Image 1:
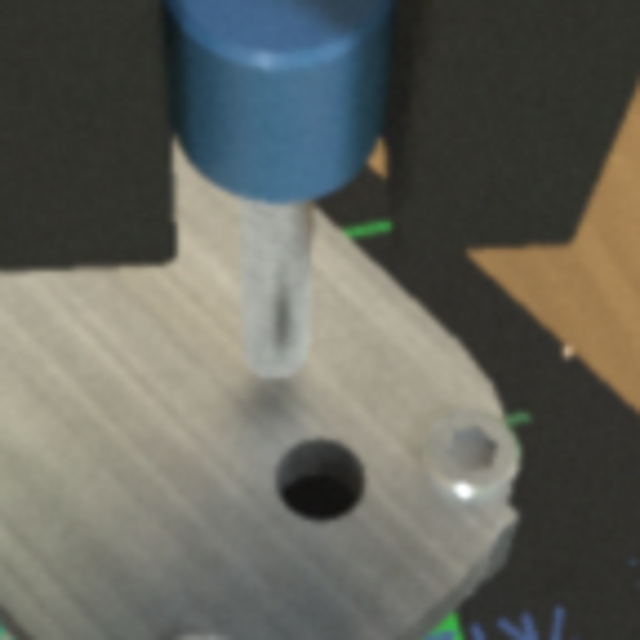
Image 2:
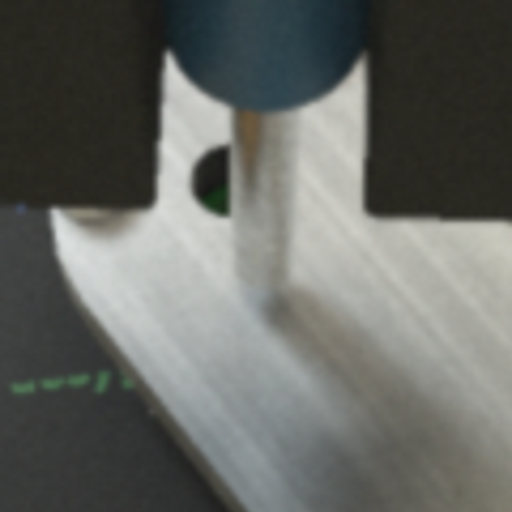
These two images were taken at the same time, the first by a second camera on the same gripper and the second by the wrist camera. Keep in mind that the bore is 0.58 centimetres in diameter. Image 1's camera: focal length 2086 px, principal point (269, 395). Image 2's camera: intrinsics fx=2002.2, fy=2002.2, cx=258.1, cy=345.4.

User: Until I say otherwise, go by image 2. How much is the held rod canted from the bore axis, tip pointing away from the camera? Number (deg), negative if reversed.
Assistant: -2

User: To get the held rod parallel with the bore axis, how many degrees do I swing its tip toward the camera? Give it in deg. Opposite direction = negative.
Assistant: -2

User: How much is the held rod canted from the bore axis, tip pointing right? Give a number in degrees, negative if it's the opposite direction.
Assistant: -1

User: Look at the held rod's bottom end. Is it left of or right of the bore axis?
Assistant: Right

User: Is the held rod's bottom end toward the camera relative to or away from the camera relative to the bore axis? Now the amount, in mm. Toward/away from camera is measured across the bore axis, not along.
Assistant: Toward, 7.8 mm

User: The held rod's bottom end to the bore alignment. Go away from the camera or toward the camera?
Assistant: Away
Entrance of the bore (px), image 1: (320, 479)
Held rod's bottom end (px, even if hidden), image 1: (274, 351)
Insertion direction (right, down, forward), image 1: [-0.02, 0.45, 0.90]
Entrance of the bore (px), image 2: (230, 180)
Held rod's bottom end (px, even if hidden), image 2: (263, 263)
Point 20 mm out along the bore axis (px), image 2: (222, 34)
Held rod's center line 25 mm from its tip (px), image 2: (265, 64)
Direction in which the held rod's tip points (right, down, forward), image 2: [0.00, 0.41, 0.91]
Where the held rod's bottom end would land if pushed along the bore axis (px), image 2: (263, 282)
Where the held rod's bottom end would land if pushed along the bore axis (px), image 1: (273, 373)
